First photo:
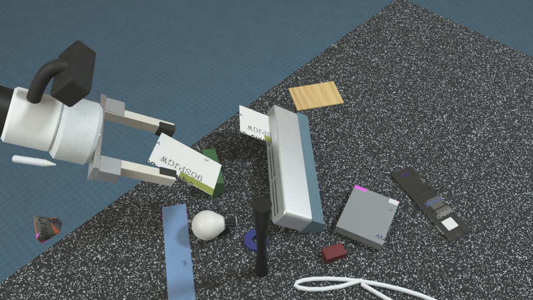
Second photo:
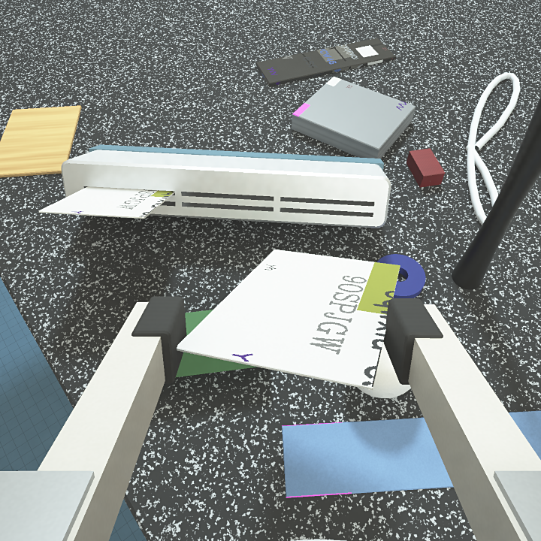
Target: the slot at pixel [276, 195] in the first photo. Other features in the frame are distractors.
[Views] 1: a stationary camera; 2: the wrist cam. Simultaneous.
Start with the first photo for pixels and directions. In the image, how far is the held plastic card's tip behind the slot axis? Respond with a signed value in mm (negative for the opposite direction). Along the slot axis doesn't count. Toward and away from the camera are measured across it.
0.7
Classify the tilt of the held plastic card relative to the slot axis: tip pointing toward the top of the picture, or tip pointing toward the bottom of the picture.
down
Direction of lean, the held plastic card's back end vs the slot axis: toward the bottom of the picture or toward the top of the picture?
up
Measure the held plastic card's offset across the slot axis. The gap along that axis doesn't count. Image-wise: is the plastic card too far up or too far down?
Too far down
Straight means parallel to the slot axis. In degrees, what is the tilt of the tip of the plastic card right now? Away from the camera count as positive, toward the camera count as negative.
-9°
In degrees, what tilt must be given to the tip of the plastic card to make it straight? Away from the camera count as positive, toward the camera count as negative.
+9°
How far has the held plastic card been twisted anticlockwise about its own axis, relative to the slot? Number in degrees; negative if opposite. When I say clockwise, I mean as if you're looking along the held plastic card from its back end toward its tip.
1
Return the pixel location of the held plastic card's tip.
(217, 179)
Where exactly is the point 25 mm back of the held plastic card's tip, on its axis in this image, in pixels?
(199, 170)
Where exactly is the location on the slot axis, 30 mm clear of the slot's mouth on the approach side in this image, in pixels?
(256, 189)
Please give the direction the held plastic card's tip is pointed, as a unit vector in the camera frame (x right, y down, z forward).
[0.84, 0.48, 0.26]
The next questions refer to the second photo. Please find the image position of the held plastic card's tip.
(335, 257)
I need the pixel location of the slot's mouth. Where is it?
(327, 201)
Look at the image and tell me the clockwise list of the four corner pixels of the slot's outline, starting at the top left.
(280, 196), (374, 201), (374, 206), (280, 201)
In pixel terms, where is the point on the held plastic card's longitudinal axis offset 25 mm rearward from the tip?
(321, 279)
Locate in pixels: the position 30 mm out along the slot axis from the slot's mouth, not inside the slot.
(328, 215)
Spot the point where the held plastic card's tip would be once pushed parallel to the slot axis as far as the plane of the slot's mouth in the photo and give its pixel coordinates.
(329, 205)
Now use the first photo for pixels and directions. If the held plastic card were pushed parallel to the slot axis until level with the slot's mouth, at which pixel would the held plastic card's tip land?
(275, 197)
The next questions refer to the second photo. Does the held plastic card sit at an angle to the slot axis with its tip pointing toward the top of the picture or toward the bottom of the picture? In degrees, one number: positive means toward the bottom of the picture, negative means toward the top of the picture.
1
